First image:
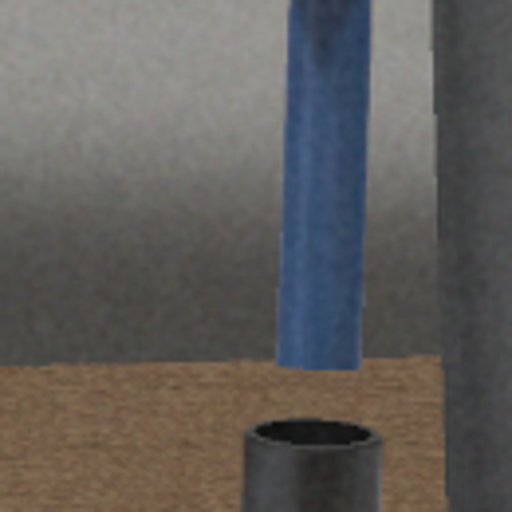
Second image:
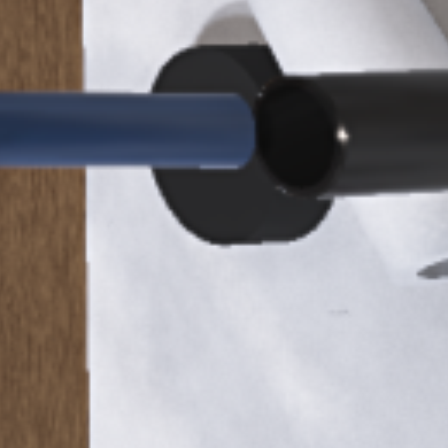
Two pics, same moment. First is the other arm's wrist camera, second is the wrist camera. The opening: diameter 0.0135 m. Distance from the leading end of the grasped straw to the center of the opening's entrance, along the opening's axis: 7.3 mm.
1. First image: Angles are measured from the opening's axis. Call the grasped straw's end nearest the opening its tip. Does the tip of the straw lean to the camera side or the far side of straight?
It leans to the camera side, by 6°.
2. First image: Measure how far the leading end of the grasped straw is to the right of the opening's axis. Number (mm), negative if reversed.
0.4
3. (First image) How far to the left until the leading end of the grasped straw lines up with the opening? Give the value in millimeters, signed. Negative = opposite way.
0.4
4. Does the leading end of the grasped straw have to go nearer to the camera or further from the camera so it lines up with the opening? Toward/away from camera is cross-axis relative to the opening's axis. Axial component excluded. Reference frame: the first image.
nearer
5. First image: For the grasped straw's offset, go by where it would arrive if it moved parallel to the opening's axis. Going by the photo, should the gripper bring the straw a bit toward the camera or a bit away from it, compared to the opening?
A bit toward the camera, 1.7 mm.
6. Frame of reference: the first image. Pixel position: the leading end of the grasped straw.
[318, 366]
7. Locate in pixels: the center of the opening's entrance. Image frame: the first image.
[313, 432]
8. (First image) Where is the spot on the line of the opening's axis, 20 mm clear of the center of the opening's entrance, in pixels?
[318, 258]
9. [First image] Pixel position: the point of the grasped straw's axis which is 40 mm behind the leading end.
[330, 18]
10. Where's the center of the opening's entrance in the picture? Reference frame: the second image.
[292, 136]
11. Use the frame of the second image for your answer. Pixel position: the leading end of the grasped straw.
[232, 130]
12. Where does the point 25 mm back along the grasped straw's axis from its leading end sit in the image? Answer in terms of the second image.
[41, 128]
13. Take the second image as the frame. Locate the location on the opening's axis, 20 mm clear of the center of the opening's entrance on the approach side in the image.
[147, 142]
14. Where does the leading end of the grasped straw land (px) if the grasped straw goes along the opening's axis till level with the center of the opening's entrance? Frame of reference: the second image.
[284, 127]
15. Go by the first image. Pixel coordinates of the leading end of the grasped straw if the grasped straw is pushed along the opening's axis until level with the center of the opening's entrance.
[316, 429]
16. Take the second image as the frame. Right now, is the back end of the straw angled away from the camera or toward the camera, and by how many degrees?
Away from the camera, 5 degrees
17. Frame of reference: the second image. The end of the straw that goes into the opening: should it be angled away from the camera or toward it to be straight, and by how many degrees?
Away from the camera, 5°
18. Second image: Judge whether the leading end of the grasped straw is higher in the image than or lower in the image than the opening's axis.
higher
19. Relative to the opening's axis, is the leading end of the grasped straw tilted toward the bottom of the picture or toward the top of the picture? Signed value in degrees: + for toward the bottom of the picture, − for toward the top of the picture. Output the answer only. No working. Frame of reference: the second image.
3
